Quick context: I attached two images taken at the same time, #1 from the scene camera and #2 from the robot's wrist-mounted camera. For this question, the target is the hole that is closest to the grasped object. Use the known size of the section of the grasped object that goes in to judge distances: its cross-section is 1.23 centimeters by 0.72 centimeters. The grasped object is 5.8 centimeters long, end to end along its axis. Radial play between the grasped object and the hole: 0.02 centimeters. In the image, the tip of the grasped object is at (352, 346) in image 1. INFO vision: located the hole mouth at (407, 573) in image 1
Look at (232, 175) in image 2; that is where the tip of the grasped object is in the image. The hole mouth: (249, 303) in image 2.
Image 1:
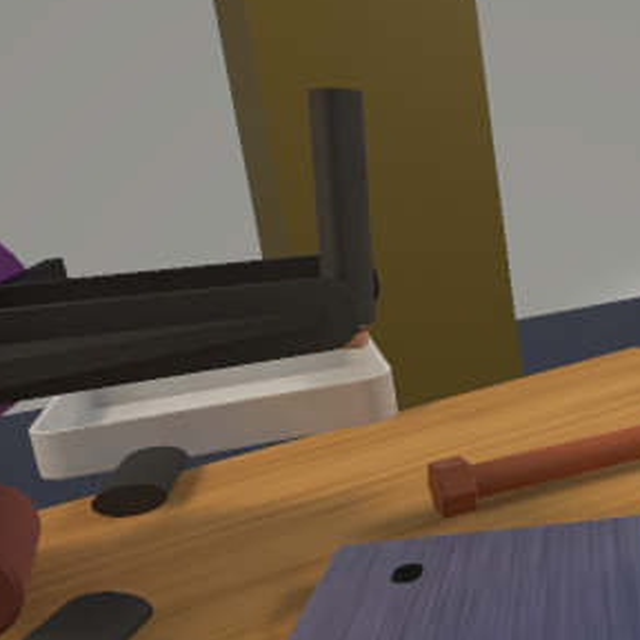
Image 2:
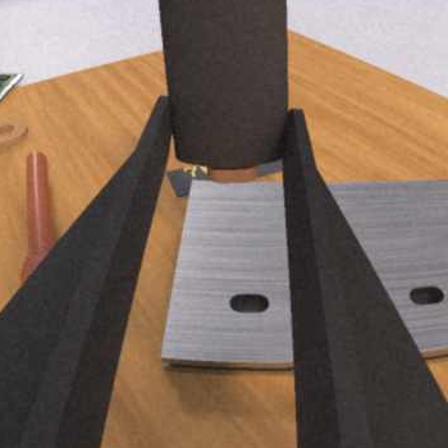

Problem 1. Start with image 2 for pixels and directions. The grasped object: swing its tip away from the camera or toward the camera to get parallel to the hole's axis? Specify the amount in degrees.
Away, 5°

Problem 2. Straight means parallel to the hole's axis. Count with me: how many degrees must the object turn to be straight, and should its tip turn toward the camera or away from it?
5 degrees, away from the camera.

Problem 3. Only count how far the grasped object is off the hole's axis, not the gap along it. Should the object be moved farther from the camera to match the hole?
Yes

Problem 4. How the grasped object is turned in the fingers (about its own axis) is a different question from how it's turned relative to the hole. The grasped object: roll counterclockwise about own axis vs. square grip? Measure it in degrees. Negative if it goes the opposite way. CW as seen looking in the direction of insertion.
0
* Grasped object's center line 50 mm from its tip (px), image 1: (337, 129)
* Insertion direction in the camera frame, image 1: [0.13, 0.94, 0.31]
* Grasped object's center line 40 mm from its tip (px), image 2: (222, 7)
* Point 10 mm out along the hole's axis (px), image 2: (250, 285)
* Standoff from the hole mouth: 58.1 mm
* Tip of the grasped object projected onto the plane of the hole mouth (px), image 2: (233, 315)
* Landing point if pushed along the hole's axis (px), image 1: (390, 567)
